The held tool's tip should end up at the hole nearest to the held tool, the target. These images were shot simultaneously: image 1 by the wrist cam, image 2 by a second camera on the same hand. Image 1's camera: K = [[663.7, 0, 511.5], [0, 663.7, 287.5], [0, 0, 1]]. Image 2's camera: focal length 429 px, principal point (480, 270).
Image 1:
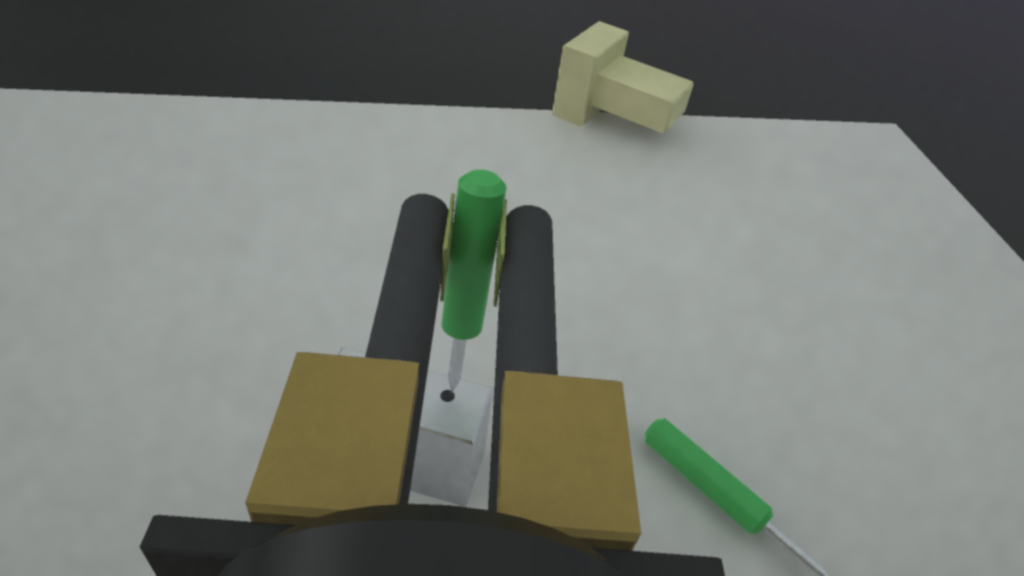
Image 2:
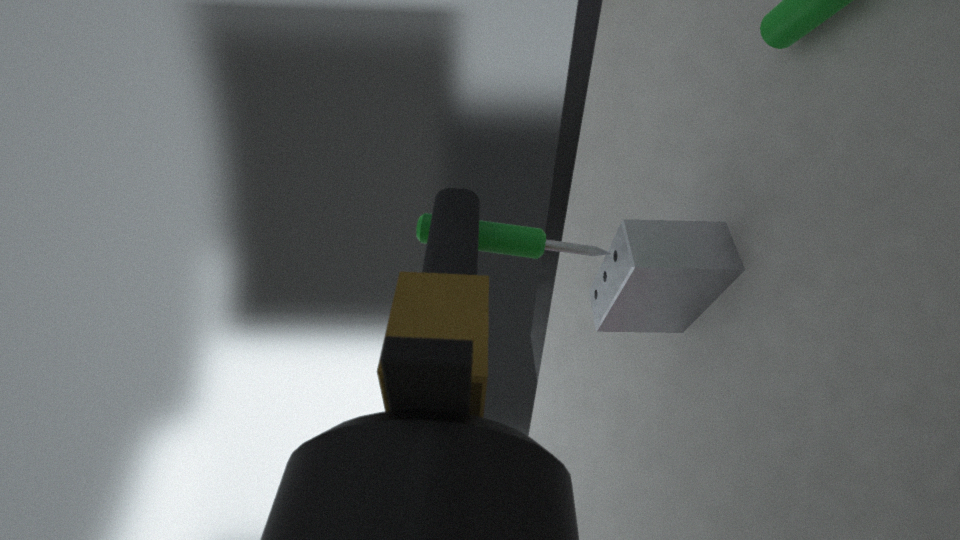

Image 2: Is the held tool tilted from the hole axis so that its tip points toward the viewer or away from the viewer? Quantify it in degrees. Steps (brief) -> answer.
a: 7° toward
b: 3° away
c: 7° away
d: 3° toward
If it were straight, the held tool would be seen about 72° from end-on
It's seen about 75° from end-on
Its back end leans 75 - 72 = 3° away from the viewer, so its tip points toward the viewer
Final answer: d
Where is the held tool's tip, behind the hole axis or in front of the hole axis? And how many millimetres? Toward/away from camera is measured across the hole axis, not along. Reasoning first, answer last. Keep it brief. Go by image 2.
Image 2: tip at (610, 253), hole at (615, 256)
Image 1: tip at (452, 391), hole at (447, 395)
Let g be the gap along the axis, d the offset away from image 2's camera, and s the offset downward in image 2
s ≈ -1.1 mm
In image 2 it looks 2.0 mm out along the axis: 0.95 g + 0.33 d = 2.0
In image 1 it looks 1.5 mm across the axis (right is positive): -0.62 d - 0.79 s = 1.5
Solving: g = 2.5 mm, d = -1.0 mm
Final answer: in front, 1.0 mm
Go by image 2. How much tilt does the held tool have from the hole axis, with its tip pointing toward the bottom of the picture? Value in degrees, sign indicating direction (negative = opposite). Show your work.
Tip at (610, 253)
50 mm back along its center line: (488, 236)
If it were straight, that would be at (487, 250)
The difference has a component of 14.1 px toward the top of the picture
At about 2.46 px/mm, that's 14.1 / 2.46 = 5.7 mm
Its back end leans asin(5.7 / 50) = 7° that way, so its tip points toward the bottom of the picture
Final answer: 7
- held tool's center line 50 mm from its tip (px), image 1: (470, 269)
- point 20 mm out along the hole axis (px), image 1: (449, 357)
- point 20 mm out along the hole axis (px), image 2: (566, 255)
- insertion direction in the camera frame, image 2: [1.00, 0.02, 0.03]
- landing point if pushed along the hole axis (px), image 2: (616, 253)
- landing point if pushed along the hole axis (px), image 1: (452, 396)
